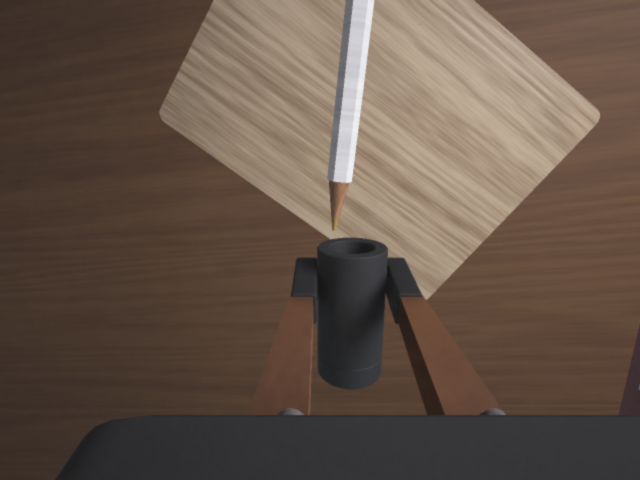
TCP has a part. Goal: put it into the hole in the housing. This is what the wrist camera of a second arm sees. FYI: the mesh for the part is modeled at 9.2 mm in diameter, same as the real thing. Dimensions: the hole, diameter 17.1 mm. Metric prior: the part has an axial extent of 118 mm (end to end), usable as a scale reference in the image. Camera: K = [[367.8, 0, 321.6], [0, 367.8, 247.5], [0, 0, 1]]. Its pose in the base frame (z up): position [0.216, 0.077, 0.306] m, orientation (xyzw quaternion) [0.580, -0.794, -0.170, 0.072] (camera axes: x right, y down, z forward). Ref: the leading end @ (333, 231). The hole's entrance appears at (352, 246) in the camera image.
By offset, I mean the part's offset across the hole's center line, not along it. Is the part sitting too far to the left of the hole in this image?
Yes
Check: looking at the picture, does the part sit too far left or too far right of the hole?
Too far left
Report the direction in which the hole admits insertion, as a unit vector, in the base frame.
[-0.95, 0.31, 0.06]
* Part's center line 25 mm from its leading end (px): (341, 165)
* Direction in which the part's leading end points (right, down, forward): [-0.10, 0.95, 0.30]
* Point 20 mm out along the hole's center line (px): (353, 194)
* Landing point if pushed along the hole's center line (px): (333, 245)
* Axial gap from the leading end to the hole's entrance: 5.9 mm
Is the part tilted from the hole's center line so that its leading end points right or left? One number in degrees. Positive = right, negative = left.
-6
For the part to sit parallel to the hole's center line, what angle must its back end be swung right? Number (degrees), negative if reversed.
-6
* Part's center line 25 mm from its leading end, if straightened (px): (334, 164)
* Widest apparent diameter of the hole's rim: 44 px
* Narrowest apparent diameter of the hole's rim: 13 px
